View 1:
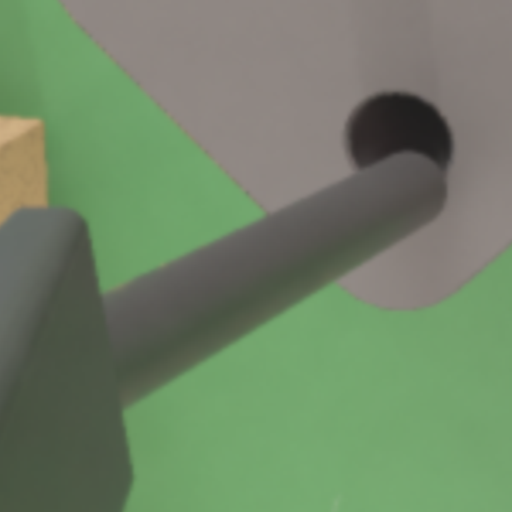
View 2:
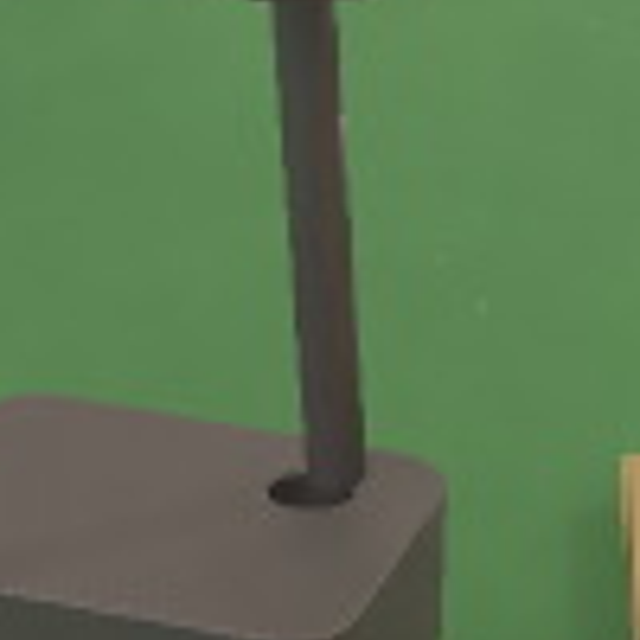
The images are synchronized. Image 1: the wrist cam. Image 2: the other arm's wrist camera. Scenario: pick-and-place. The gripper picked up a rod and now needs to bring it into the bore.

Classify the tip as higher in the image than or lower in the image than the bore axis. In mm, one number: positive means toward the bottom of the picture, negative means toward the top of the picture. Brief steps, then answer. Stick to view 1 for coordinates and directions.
Tip at (409, 190), bore at (399, 144)
Gap along the axis ≈ 0.6 mm
Pushed straight in, it lands at (412, 187)
Its miss has a component of 43.2 px toward the bottom of the picture
Scale that way ≈ 12.29 px/mm
Offset = 43.2 / 12.29 = 3.5 mm
Answer: 3.5

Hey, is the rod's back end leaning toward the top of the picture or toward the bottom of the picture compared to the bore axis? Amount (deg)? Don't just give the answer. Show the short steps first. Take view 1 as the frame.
Tip at (409, 190)
30 mm back along its center line: (229, 287)
If it were straight, that would be at (259, 357)
The difference has a component of 66.8 px toward the top of the picture
At about 15.49 px/mm, that's 66.8 / 15.49 = 4.3 mm
Its back end leans asin(4.3 / 30) = 8° that way, so its tip points toward the bottom of the picture
Answer: up, 8°

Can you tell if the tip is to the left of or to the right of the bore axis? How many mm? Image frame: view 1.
right, 0.8 mm
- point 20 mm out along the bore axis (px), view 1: (305, 238)
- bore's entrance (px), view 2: (309, 489)
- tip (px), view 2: (337, 473)
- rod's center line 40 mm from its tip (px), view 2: (310, 106)
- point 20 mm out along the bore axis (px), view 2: (316, 298)
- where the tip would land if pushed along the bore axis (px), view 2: (336, 479)

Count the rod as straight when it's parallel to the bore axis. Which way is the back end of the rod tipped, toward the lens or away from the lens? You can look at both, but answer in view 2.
Toward the lens

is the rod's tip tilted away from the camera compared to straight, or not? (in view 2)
yes
